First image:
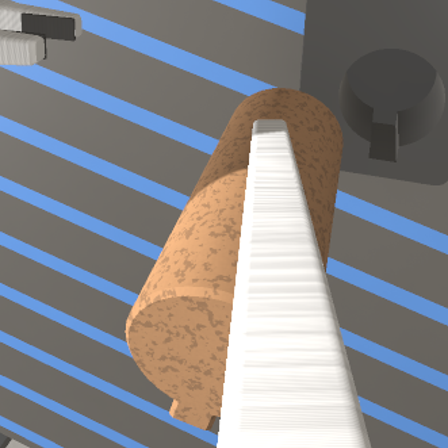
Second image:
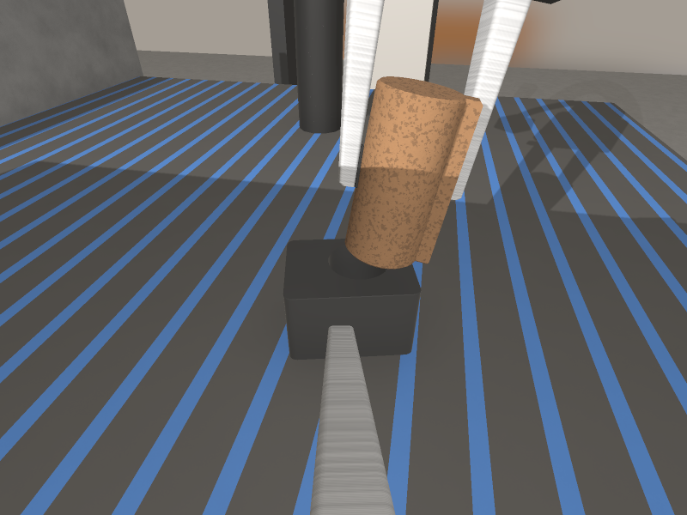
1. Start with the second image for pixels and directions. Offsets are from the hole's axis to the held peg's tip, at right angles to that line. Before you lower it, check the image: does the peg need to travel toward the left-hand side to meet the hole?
Yes
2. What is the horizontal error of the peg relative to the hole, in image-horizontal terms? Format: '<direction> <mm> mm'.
right 11.6 mm
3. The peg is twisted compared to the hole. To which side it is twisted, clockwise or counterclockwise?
Clockwise
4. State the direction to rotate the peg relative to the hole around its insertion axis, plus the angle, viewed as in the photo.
counterclockwise, 15°
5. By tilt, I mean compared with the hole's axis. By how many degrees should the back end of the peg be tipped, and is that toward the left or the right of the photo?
9°, toward the left.
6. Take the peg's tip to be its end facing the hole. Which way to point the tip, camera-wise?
Away from the camera.
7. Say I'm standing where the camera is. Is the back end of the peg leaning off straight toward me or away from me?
Away
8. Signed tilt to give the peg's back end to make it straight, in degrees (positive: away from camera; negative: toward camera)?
-3°
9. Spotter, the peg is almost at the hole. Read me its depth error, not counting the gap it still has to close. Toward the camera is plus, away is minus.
+31.3 mm
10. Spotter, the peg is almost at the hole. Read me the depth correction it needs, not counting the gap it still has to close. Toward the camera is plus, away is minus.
-31.3 mm
